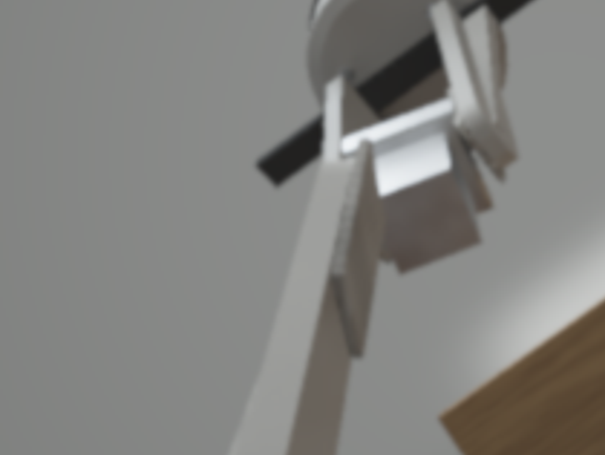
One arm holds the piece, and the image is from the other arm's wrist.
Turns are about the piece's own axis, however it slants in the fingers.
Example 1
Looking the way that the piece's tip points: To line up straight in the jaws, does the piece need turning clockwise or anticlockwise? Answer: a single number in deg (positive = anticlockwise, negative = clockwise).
-16

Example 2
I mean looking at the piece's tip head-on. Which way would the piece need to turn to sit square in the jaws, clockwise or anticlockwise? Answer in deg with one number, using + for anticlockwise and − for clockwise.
16

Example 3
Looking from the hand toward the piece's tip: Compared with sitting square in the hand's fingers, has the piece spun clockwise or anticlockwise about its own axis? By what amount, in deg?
16 degrees anticlockwise
